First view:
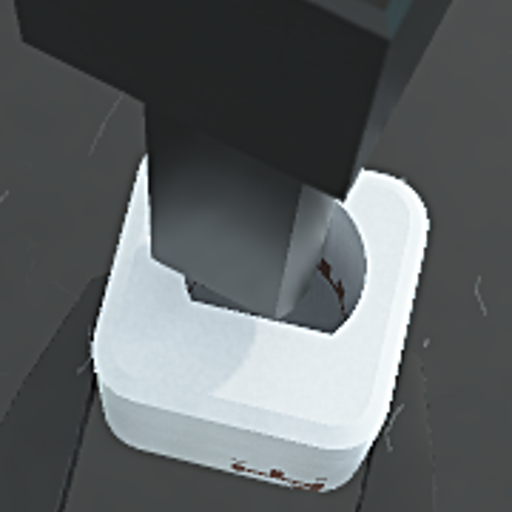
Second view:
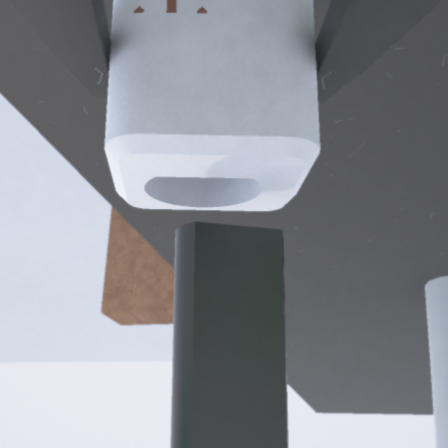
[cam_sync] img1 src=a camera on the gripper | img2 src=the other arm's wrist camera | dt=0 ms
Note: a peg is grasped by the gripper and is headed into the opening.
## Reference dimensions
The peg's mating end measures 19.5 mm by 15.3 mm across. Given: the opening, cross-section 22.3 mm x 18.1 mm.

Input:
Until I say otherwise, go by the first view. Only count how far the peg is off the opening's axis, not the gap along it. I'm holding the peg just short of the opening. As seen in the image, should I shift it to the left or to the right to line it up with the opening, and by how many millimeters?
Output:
To the right, 5 mm

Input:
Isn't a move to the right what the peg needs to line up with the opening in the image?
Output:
Yes

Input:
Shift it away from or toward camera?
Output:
Away

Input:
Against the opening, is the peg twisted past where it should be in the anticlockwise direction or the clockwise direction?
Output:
clockwise
